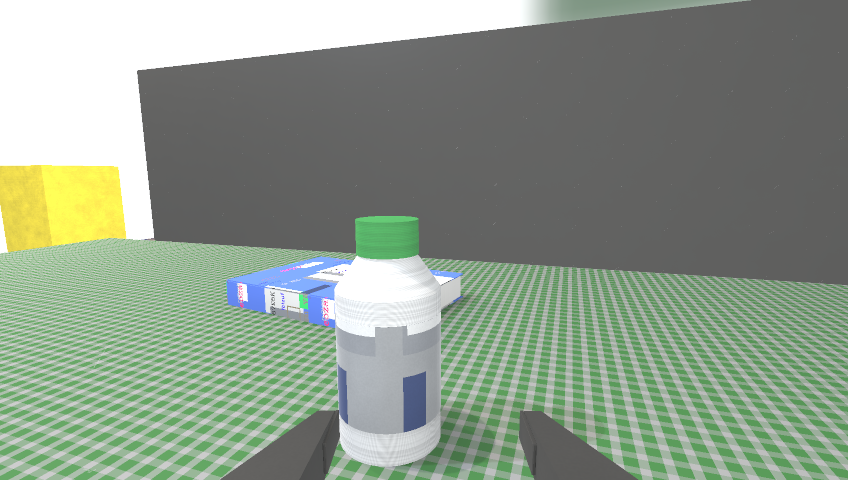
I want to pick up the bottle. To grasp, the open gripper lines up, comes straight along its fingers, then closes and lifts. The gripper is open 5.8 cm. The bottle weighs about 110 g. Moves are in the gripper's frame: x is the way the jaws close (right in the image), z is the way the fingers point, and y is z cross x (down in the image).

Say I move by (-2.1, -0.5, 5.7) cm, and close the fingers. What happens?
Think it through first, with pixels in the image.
Open fingertips: (319, 339) and (446, 339)
Their height above the table: 4.8 cm
Way in: clear.
The fingers overlap it by 2.1 cm from their tips.
Width at the pads: 4.6 cm
Once gripped, the pads press on it about 10° from head-on.
Weight: about 110 g
Center of mass: (389, 344)
The pads can hold that.
Answer: It's held firmly, and lifts cleanly.

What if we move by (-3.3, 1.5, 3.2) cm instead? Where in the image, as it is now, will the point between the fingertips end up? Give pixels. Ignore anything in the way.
(347, 409)

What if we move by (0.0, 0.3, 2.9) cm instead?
(428, 388)
